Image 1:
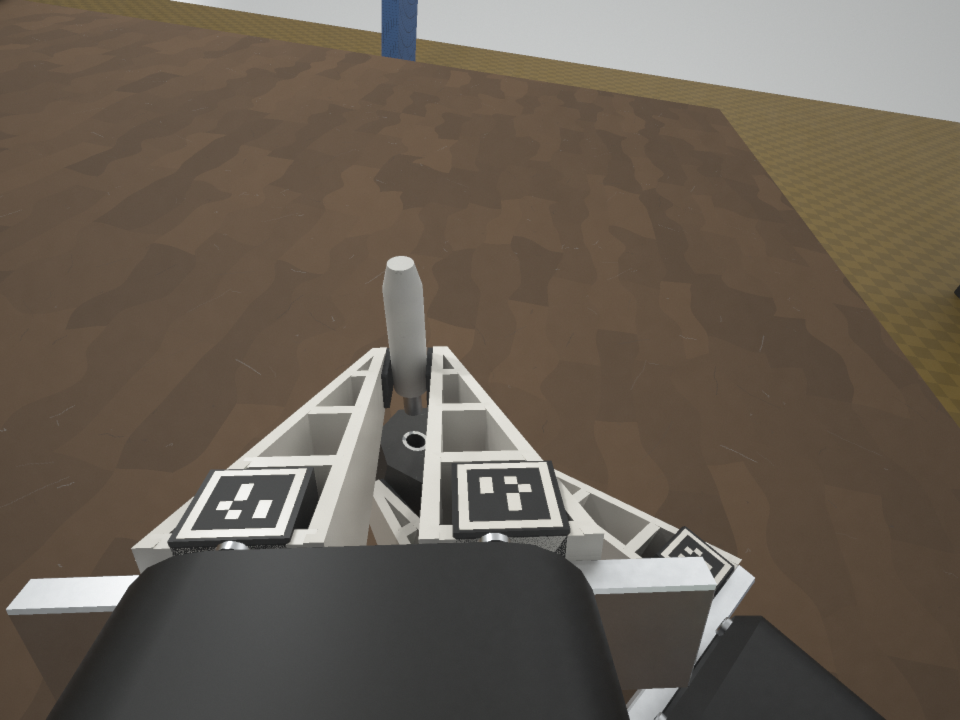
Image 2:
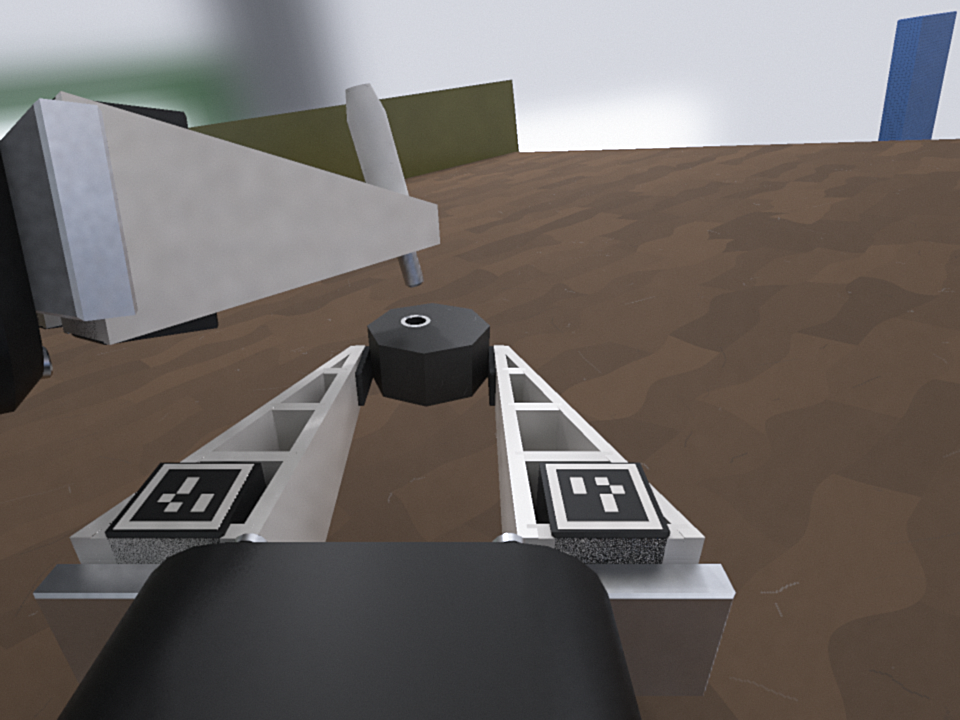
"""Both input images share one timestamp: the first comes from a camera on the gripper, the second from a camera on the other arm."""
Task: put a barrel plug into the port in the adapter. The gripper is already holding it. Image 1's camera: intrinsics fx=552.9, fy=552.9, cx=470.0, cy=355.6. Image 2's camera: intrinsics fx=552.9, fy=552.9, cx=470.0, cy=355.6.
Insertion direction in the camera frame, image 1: [-0.23, 0.79, 0.57]
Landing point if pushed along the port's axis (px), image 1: [408, 433]
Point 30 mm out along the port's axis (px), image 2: [410, 216]

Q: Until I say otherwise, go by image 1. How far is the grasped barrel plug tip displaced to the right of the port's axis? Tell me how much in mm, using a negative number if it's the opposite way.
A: -2.9

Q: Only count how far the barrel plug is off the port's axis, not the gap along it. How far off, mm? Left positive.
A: 2.9 mm
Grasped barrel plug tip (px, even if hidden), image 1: [413, 411]
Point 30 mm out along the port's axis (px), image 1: [434, 365]
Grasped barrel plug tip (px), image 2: [415, 285]
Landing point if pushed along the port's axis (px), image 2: [416, 315]
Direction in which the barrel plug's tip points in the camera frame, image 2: [0.24, 0.90, 0.38]

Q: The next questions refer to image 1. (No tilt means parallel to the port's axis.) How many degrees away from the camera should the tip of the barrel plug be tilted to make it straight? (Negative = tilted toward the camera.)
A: -7°

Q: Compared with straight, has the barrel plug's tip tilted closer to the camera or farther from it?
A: Farther from the camera.

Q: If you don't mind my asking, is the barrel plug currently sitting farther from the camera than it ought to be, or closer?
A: farther

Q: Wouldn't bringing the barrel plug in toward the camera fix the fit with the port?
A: Yes
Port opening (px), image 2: [415, 321]

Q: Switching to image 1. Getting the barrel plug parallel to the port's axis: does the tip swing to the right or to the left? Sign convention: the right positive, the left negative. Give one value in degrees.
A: -12

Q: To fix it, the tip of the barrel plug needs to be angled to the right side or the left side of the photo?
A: It needs to be angled to the left side.
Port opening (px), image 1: [415, 440]
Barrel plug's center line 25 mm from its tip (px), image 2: [390, 197]
